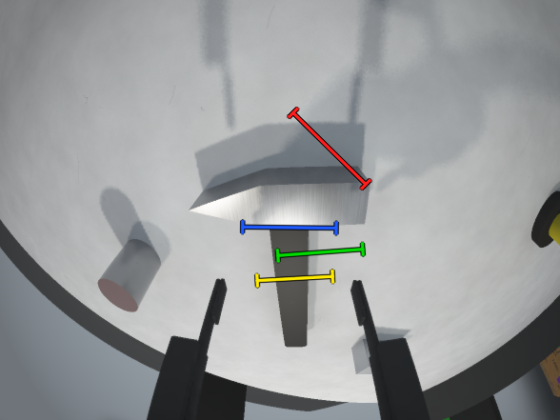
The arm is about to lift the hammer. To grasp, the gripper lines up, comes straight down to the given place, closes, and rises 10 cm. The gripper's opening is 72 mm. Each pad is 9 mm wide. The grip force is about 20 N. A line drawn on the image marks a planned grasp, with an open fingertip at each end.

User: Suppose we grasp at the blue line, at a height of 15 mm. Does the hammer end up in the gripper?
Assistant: Yes
